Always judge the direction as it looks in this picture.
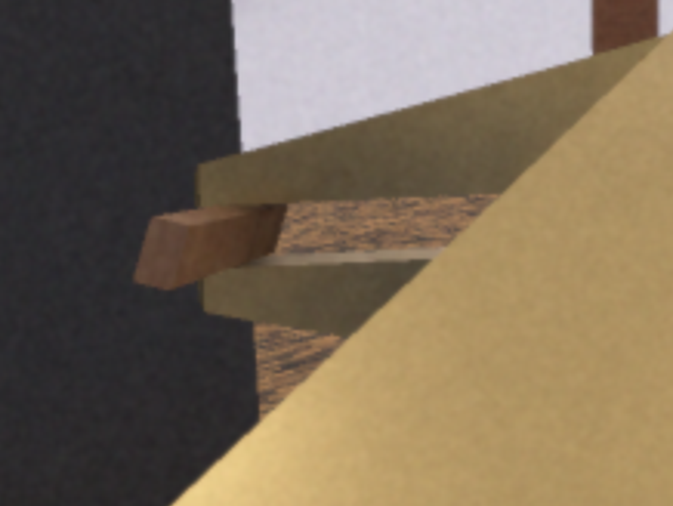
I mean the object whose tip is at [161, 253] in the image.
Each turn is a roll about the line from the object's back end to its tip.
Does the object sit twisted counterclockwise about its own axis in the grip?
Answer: No
